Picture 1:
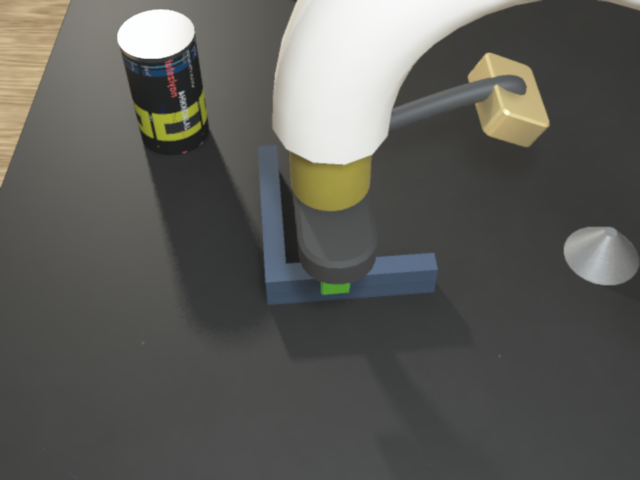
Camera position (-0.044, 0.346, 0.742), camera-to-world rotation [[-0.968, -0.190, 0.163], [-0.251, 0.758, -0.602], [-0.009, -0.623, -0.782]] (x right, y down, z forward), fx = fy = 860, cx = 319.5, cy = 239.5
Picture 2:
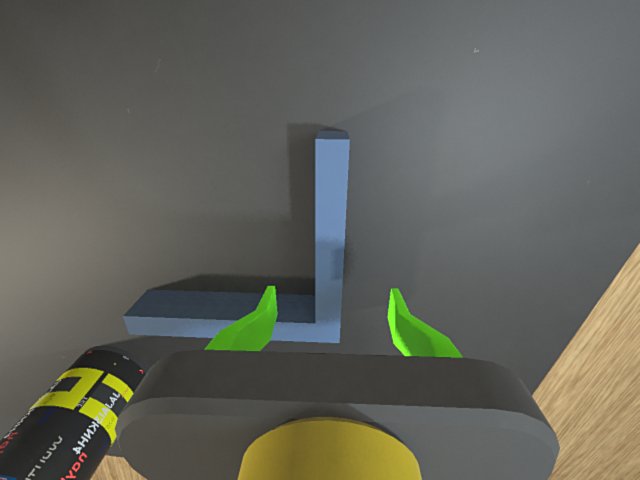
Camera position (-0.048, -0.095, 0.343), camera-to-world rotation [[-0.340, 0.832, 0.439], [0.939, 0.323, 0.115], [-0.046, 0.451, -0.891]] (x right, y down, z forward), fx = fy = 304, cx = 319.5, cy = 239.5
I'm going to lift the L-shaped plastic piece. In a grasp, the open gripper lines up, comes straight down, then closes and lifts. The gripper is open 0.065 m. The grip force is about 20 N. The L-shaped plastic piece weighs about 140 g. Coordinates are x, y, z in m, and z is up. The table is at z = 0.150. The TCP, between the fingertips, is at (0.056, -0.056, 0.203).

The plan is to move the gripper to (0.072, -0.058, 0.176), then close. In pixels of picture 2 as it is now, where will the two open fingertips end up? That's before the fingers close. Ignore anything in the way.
(274, 292) and (370, 294)

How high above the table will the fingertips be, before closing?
0.026 m

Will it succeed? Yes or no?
Yes

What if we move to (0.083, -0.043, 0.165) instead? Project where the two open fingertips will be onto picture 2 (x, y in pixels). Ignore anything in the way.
(292, 301) and (381, 303)

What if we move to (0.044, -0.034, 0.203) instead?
(319, 295) and (435, 298)

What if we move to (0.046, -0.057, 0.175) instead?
(286, 261) and (388, 263)
